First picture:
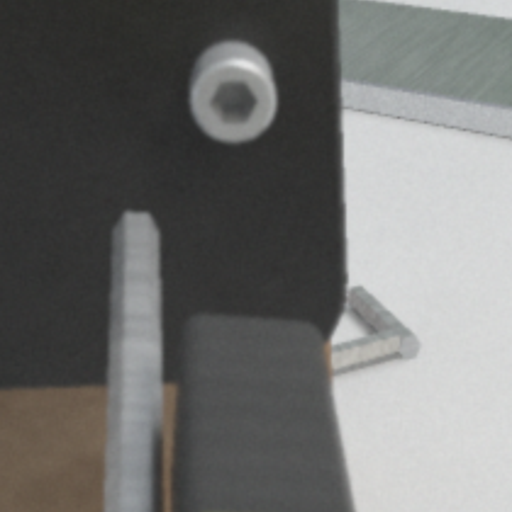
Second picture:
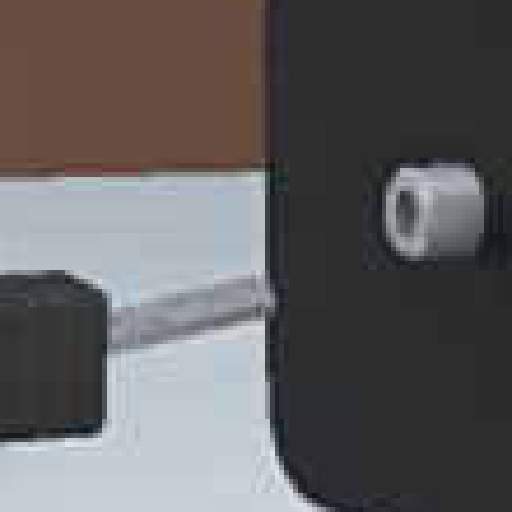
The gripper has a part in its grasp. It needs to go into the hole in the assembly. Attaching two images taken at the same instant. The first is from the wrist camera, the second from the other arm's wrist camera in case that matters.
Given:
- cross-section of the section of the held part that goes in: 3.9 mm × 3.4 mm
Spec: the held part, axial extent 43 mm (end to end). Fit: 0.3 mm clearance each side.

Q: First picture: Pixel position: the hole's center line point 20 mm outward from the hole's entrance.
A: [242, 194]
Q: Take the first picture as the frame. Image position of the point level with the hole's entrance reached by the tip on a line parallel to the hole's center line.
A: [139, 184]
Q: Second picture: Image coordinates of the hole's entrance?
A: [405, 213]
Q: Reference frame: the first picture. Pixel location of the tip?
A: [135, 228]
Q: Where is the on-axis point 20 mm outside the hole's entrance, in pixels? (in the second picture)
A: [197, 223]
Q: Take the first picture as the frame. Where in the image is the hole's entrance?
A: [233, 102]
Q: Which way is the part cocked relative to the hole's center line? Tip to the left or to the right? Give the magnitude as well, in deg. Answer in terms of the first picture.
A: Left, 2 degrees
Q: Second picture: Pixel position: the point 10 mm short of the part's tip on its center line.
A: [165, 319]
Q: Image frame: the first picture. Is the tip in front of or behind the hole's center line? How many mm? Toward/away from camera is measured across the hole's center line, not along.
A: Behind, 8.0 mm
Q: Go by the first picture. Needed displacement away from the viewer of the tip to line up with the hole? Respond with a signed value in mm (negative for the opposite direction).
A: -8.0
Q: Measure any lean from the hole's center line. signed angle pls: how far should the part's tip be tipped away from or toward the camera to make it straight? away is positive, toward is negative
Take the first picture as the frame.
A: +9°
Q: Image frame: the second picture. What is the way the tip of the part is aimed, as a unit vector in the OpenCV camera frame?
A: [0.82, -0.23, 0.52]
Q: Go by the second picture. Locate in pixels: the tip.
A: [265, 295]
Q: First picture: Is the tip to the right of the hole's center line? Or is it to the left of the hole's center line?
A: Left
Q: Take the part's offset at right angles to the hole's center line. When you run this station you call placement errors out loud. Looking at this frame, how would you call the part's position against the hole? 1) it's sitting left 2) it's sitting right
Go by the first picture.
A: 1
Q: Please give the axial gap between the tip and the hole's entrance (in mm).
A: 9.0 mm
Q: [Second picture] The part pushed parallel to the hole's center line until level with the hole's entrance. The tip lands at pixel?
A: [355, 289]
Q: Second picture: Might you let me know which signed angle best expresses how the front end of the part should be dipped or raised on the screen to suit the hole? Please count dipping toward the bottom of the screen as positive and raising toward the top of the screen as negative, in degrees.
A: +9°
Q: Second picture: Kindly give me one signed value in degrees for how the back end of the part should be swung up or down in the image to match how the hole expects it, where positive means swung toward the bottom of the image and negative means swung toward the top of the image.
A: -9°
